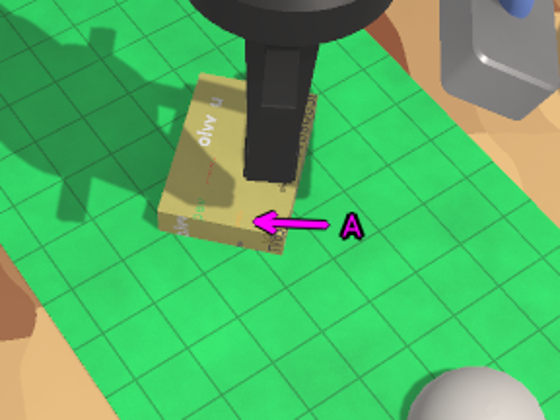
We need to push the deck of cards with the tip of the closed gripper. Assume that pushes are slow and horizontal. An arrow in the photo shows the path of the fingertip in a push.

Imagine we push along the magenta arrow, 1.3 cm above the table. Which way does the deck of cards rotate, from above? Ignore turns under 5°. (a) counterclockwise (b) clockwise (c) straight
b
